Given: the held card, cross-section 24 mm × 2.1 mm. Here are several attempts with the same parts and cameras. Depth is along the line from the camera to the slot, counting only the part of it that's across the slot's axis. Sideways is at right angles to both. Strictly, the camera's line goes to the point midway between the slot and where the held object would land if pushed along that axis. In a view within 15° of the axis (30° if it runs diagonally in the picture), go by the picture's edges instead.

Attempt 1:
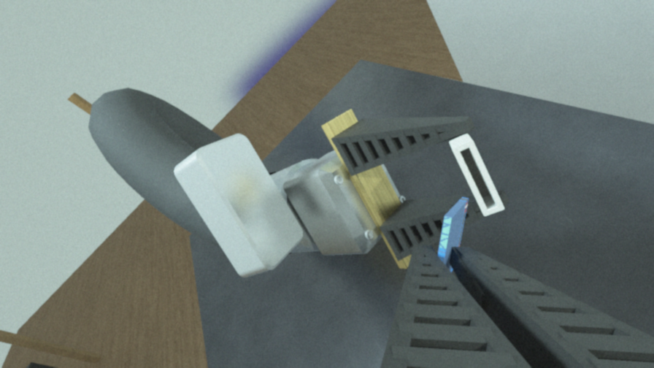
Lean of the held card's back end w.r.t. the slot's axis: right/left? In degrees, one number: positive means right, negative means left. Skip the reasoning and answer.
-10

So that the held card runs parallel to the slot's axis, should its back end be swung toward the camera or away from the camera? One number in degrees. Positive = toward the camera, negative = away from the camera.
-16

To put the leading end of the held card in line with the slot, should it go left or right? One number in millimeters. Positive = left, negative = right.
-12

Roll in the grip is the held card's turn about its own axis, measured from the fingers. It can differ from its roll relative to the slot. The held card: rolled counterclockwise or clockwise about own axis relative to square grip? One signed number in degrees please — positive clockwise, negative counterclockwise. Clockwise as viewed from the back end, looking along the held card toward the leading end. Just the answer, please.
4

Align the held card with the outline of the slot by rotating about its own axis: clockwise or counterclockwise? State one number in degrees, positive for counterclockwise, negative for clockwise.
32

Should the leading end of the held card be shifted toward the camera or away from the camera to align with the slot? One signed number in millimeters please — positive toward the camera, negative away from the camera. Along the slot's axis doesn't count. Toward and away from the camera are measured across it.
11

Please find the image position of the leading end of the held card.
[459, 230]

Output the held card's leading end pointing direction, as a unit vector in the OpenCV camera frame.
[0.51, -0.12, 0.85]

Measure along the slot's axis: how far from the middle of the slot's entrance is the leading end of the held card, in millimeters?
13 mm

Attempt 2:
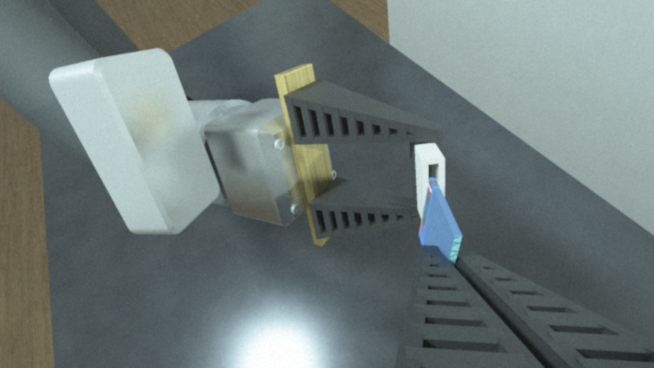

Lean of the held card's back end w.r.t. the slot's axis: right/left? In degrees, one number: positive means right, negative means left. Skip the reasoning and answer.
-1

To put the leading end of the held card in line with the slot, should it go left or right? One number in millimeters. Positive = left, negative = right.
-4

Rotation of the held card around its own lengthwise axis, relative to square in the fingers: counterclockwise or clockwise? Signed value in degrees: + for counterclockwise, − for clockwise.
0

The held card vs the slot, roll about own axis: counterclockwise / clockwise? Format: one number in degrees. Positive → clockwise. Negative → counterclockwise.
10

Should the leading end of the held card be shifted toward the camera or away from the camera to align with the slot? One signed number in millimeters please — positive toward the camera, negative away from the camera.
1

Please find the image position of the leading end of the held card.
[426, 207]

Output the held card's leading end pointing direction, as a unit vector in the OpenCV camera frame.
[0.08, -0.48, 0.88]

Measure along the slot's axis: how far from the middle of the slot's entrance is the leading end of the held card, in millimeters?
4 mm

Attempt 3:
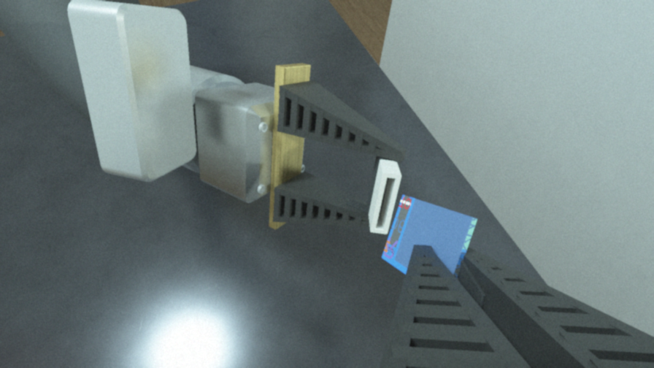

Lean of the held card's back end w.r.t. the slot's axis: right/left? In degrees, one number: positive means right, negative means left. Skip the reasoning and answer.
29

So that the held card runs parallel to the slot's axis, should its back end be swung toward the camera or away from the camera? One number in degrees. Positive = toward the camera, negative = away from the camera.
-10

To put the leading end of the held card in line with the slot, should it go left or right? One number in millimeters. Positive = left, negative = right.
2

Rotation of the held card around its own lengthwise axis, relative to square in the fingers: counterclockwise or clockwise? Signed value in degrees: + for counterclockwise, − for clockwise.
-18

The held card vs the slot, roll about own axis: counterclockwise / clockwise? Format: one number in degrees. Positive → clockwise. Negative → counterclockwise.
16

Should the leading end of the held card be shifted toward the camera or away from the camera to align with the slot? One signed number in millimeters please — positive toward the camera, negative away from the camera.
-3

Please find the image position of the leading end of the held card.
[394, 226]

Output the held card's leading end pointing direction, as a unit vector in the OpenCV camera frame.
[-0.38, -0.16, 0.91]

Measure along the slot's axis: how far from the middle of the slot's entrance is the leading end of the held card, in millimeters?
22 mm

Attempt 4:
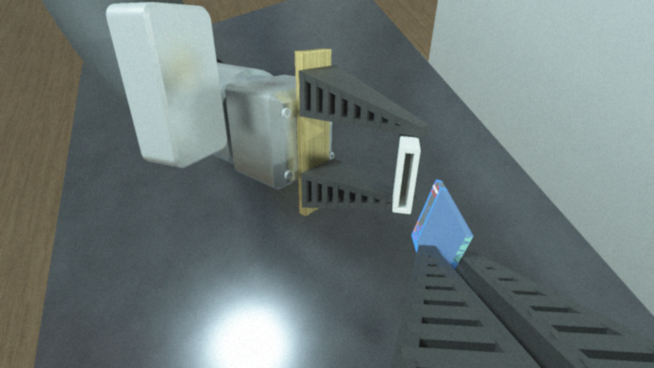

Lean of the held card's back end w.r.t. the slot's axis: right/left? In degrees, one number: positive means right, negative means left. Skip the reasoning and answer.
8

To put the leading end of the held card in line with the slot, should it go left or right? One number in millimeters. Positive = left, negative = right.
7

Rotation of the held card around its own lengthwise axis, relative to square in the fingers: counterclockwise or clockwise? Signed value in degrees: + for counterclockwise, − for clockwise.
-13

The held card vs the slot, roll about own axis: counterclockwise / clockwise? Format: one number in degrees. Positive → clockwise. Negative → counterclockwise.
13

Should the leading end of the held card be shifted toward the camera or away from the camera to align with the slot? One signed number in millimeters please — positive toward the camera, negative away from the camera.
2

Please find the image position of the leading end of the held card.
[425, 208]

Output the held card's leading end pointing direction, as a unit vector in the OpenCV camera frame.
[0.06, -0.45, 0.89]

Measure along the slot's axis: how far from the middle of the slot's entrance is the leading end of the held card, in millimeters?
18 mm

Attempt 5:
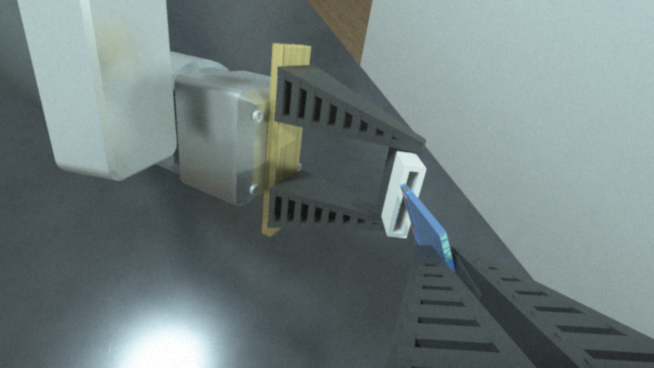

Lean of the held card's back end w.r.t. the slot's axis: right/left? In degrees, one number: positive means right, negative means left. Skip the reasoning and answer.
6

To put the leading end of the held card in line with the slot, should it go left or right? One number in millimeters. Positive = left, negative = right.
0

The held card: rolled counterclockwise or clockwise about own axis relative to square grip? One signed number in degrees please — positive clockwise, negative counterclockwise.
-21

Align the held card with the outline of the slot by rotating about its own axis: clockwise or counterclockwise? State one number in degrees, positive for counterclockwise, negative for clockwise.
-27

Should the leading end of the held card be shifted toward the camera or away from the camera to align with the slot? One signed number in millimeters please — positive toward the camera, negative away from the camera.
2

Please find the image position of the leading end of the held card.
[410, 212]

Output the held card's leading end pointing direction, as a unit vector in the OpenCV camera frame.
[-0.11, -0.39, 0.91]

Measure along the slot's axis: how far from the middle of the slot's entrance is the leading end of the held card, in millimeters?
2 mm

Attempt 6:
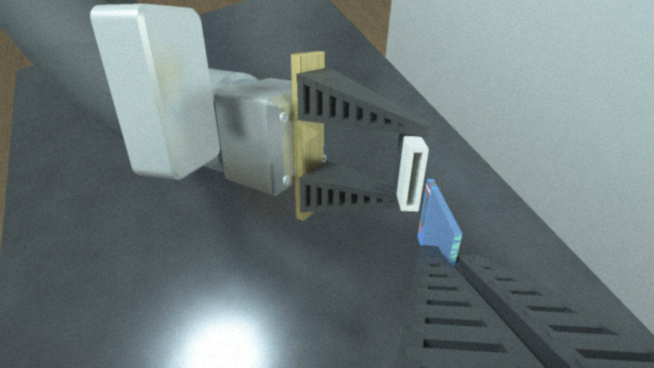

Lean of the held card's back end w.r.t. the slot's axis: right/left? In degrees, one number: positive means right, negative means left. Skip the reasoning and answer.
0

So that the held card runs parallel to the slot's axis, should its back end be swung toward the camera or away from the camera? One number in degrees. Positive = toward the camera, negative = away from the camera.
0

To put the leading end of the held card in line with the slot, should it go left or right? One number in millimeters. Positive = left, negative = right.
0

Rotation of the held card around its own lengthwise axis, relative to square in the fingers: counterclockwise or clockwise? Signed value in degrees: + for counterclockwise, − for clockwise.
0

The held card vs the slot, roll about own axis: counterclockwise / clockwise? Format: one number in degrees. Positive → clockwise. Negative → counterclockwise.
0

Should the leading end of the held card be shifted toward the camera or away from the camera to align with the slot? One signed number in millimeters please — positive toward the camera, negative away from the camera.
0

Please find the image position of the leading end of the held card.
[425, 208]

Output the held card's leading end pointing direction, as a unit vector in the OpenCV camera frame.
[0.06, -0.45, 0.89]

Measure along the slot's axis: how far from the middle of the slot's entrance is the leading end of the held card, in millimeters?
23 mm

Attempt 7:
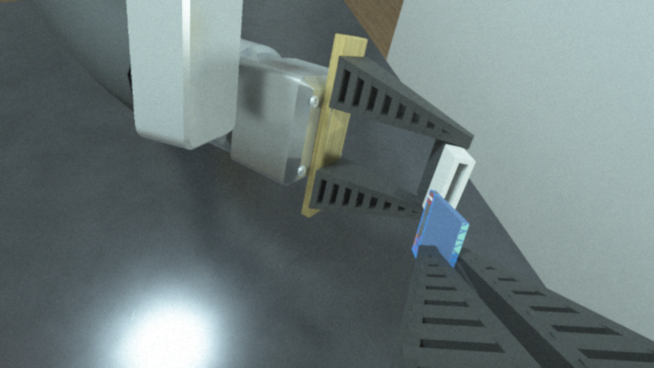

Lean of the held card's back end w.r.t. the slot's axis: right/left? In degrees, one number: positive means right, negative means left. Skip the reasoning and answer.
6

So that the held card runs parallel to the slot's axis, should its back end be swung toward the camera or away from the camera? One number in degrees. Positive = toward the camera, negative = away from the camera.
-9

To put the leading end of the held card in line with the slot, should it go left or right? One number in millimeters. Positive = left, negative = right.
-13

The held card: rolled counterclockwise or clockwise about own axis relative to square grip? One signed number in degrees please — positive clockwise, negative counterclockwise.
10

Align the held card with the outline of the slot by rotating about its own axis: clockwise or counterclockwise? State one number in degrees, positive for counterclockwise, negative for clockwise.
0

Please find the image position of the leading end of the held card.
[423, 220]

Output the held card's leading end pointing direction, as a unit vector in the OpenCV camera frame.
[0.05, -0.25, 0.97]

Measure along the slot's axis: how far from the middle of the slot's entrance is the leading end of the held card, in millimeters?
11 mm

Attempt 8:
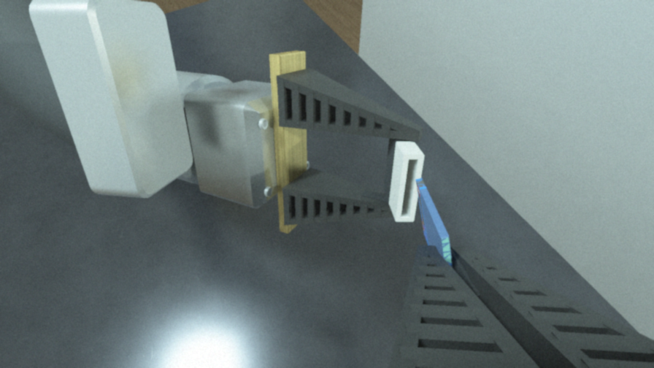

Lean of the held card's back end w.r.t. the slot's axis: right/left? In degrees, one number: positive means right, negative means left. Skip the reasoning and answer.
-4

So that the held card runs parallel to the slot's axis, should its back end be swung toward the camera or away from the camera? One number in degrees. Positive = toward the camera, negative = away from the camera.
0

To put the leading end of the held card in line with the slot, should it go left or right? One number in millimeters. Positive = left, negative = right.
1

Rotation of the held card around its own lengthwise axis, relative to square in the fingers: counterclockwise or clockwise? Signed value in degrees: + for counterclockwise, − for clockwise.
16

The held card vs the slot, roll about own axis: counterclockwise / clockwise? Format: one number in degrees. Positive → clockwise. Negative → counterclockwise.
-16

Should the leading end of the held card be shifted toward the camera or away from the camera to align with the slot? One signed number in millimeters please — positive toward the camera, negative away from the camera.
1

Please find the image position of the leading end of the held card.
[422, 207]

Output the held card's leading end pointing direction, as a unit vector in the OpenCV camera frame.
[0.04, -0.48, 0.88]

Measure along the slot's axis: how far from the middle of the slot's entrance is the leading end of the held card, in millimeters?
12 mm
